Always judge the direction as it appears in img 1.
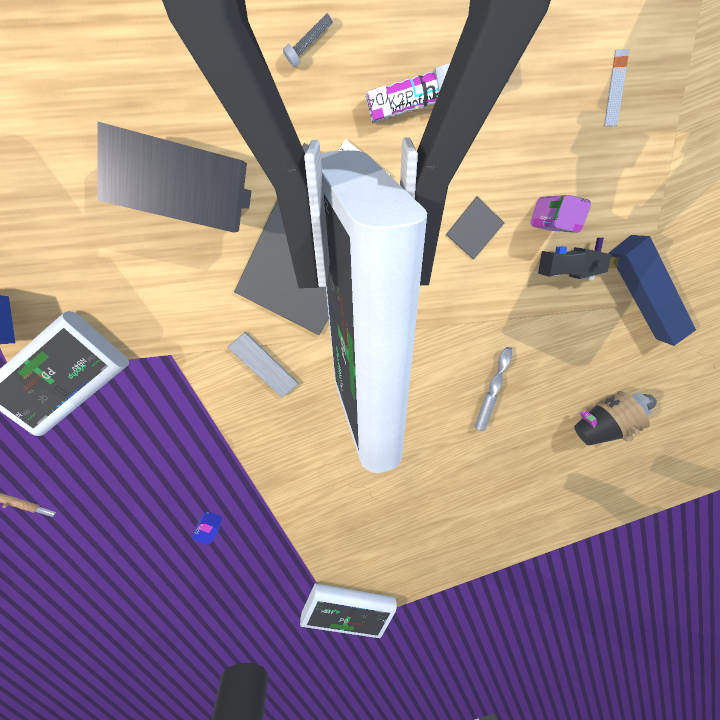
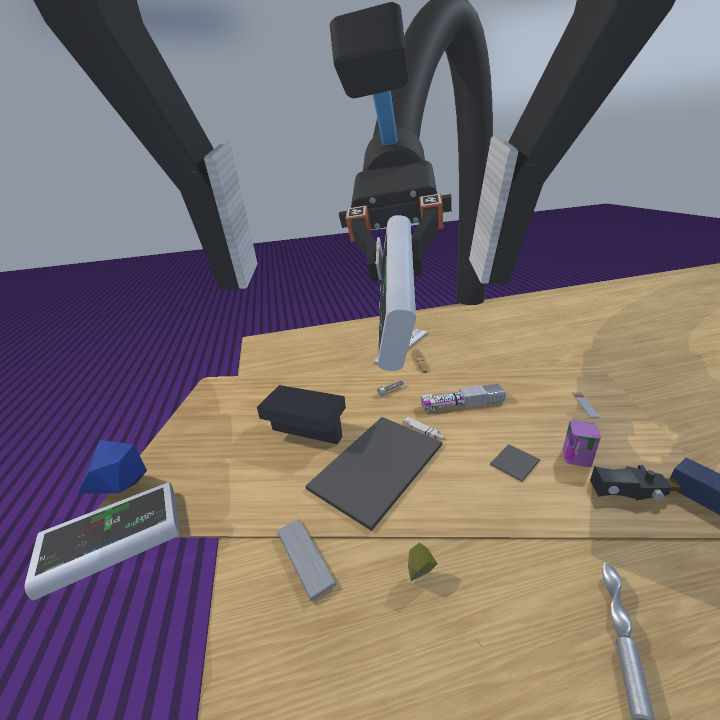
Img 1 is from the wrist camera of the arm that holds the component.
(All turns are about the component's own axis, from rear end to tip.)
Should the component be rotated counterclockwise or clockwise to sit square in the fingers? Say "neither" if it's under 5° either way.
clockwise

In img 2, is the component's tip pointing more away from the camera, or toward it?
toward
